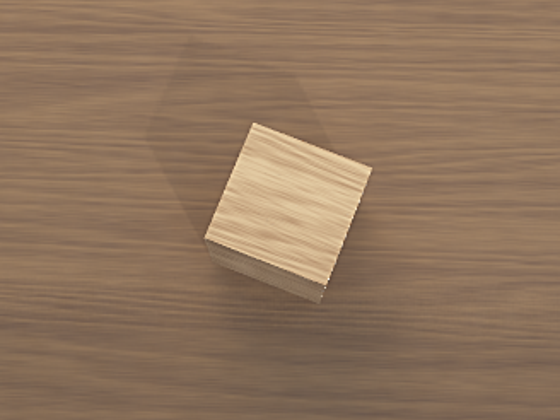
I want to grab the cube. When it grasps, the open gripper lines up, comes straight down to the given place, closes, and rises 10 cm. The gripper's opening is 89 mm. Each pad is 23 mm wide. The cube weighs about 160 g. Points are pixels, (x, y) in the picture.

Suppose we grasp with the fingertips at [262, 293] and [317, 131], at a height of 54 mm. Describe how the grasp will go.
It's held firmly, and lifts cleanly.
